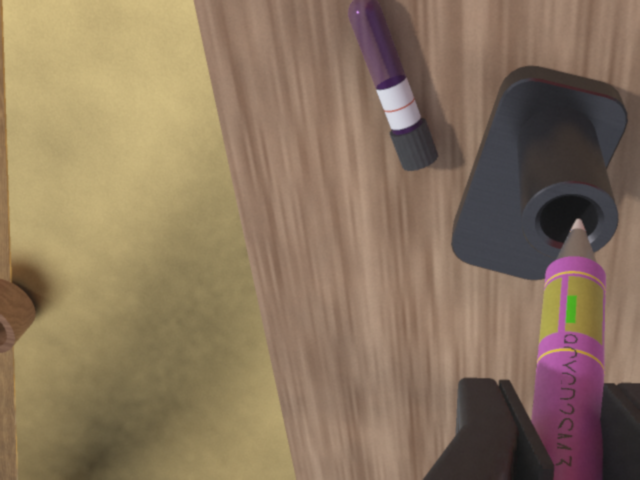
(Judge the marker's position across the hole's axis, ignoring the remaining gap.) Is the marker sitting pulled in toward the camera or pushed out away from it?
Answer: Pulled in toward the camera, 7.0 mm.
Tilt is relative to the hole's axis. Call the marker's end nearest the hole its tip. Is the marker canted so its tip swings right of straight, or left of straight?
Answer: Right
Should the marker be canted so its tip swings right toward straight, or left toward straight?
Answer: Left
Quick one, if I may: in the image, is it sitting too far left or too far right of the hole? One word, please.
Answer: right
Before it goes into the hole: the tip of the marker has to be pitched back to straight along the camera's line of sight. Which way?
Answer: Away from the lens
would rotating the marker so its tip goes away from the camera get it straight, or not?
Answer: yes
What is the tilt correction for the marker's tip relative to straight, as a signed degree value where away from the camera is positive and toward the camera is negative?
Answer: +9°
